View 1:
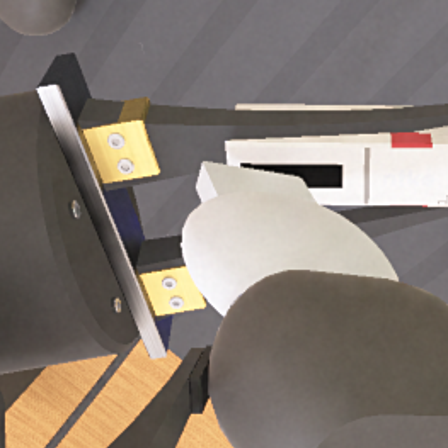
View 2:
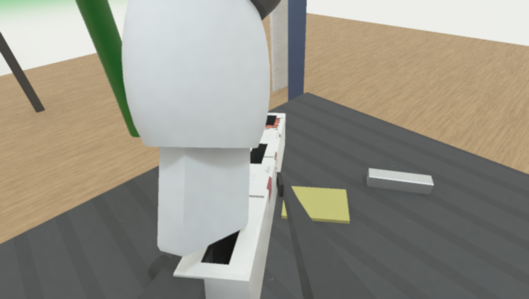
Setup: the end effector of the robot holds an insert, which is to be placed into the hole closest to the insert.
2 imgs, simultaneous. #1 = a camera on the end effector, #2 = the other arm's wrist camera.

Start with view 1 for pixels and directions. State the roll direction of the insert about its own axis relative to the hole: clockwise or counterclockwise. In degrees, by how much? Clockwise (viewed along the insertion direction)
clockwise, 20 degrees
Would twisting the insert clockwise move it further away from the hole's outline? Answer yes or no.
Yes
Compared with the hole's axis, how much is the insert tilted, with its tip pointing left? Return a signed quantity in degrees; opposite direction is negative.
20
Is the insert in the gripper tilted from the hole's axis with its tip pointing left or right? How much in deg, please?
left, 20 degrees
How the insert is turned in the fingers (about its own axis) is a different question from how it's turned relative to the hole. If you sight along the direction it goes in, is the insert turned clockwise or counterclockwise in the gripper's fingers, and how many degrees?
Clockwise, 20 degrees
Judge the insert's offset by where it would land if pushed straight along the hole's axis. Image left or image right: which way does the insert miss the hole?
Image left
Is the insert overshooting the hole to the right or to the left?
left
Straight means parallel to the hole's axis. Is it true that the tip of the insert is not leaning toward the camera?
Yes
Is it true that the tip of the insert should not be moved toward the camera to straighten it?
No
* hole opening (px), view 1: (292, 176)
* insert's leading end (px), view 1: (248, 180)
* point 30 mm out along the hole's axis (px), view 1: (284, 231)
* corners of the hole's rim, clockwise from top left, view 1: (240, 163), (343, 164), (343, 188), (242, 187)
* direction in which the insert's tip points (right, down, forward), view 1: [-0.35, -0.57, 0.75]
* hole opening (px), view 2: (227, 230)
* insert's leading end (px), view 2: (209, 236)
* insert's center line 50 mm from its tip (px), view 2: (213, 55)
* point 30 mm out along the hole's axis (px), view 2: (221, 142)
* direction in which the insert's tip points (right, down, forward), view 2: [-0.03, 1.00, 0.02]
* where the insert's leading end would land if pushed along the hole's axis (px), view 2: (211, 255)
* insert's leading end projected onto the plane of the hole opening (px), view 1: (251, 169)
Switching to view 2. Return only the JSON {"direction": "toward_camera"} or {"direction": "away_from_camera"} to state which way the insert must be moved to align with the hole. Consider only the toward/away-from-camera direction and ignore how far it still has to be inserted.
{"direction": "away_from_camera"}
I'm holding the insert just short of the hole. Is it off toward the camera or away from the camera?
It's off toward the camera.
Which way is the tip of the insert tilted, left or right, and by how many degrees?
Left, 6 degrees
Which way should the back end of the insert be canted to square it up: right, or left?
It should be canted left.
